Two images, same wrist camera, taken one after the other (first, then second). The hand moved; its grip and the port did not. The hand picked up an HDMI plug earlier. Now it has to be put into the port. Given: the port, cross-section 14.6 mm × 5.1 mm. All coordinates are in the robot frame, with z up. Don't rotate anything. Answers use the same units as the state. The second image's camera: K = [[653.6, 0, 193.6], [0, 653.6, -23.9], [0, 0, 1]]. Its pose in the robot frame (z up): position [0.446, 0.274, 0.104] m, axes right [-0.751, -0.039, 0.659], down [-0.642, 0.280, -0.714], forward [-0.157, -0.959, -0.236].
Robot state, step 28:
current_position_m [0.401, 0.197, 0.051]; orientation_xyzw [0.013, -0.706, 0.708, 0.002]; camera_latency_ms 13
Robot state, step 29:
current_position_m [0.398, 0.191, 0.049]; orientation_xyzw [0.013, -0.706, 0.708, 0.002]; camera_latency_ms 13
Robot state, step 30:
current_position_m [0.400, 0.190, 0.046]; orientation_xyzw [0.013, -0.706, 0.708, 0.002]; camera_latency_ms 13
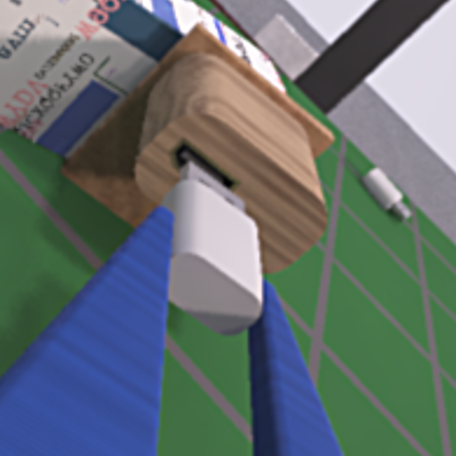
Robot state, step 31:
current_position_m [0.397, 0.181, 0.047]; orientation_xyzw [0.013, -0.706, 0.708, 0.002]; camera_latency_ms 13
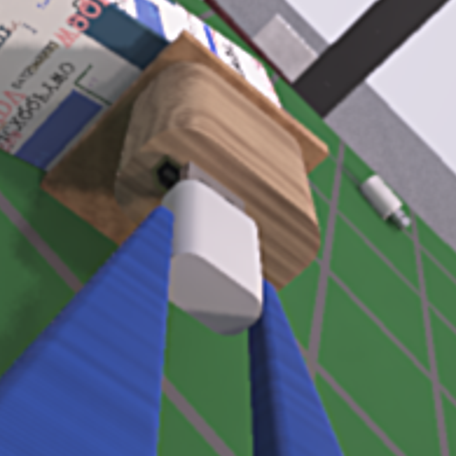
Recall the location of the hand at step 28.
[0.401, 0.197, 0.051]

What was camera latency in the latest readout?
13 ms
